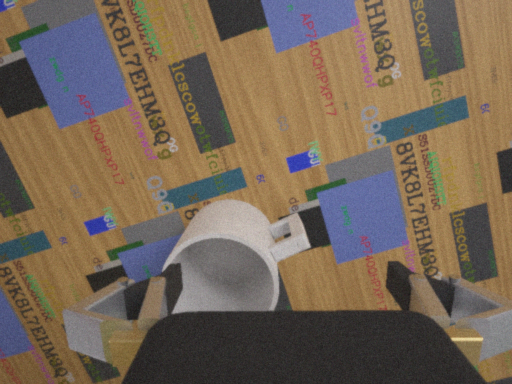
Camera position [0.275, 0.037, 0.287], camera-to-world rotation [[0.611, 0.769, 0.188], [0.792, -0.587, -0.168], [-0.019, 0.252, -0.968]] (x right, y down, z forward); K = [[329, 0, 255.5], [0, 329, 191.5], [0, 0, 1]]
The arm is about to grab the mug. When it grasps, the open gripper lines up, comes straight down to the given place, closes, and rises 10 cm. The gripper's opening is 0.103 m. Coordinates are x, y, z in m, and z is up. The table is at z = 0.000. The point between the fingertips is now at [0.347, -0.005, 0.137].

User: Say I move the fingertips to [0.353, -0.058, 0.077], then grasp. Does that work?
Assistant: Yes

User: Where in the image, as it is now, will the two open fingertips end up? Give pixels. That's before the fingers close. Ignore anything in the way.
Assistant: [151, 280] and [295, 279]

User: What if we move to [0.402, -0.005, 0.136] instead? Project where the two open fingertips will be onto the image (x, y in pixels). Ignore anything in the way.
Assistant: [249, 349] and [441, 348]

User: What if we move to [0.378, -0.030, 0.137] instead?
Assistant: [184, 343] and [377, 342]

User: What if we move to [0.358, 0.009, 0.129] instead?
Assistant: [218, 271] and [415, 269]

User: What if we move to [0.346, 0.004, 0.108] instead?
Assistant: [203, 242] and [380, 239]

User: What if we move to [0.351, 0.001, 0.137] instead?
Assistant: [196, 275] and [401, 273]

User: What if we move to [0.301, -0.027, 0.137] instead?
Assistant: [87, 233] and [297, 230]

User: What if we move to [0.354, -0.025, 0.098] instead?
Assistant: [179, 271] and [342, 269]

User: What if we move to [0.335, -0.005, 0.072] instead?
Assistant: [193, 217] and [343, 215]
